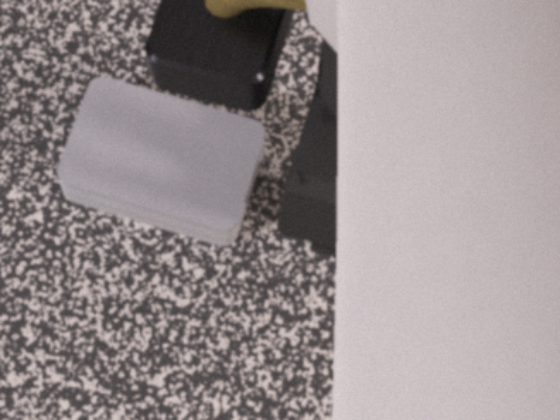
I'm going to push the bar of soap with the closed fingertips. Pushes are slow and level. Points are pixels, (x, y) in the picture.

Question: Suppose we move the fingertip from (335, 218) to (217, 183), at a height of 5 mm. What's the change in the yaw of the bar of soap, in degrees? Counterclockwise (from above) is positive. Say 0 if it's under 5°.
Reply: 0
